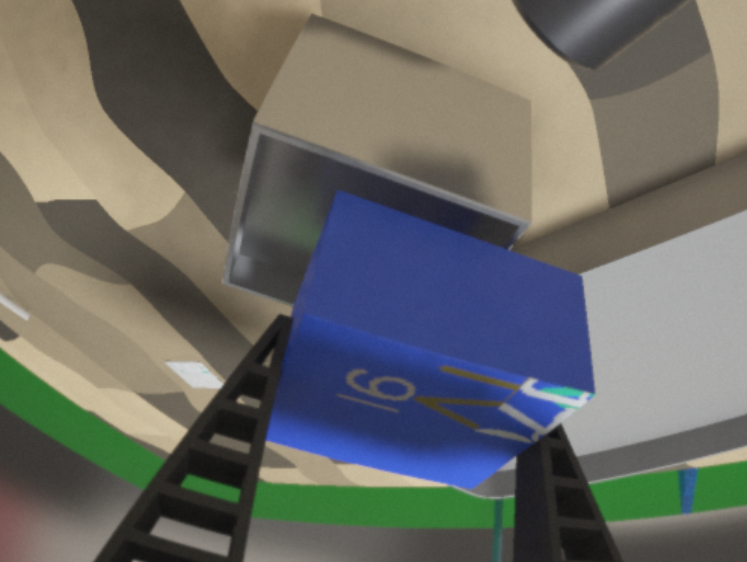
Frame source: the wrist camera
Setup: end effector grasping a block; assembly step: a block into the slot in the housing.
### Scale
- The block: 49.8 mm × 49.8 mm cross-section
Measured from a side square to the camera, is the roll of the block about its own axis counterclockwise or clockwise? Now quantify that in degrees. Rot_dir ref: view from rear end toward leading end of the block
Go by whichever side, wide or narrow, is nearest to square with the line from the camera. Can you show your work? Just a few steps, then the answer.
Across its leading end, its midline runs from (305, 272) to (522, 340)
Square to the camera, that would run from (303, 294) to (533, 321)
So it's rolled about 17° clockwise
=> Clockwise, 17°

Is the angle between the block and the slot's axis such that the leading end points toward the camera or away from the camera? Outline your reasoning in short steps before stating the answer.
If it were straight, the block would be seen about 57° from end-on
It's seen about 53° from end-on
Its rear end leans 57 - 53 = 4° toward the camera, so its leading end points away from the camera
=> Away

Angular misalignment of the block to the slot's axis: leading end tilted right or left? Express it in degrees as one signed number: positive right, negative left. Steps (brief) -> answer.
Leading end at (418, 308)
20 mm back along its center line: (409, 390)
If it were straight, that would be at (407, 394)
The difference has a component of 1.1 px right
At about 5.18 px/mm, that's 1.1 / 5.18 = 0.2 mm
Its rear end leans asin(0.2 / 20) = 1° that way, so its leading end points left
=> -1

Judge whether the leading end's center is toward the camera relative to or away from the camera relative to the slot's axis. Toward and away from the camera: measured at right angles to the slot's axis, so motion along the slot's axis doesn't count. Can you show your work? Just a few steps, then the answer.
Leading end at (418, 308), slot at (354, 258)
Gap along the axis ≈ 6.2 mm
Pushed straight in, it lands at (421, 285)
Its miss has a component of 14.3 px away from the camera
Scale that way ≈ 2.75 px/mm
Offset = 14.3 / 2.75 = 5.2 mm
=> Away
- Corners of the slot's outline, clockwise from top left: (259, 133), (520, 226), (424, 343), (228, 282)
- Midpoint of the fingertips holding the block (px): (413, 364)
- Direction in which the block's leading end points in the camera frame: [0.01, -0.71, 0.71]
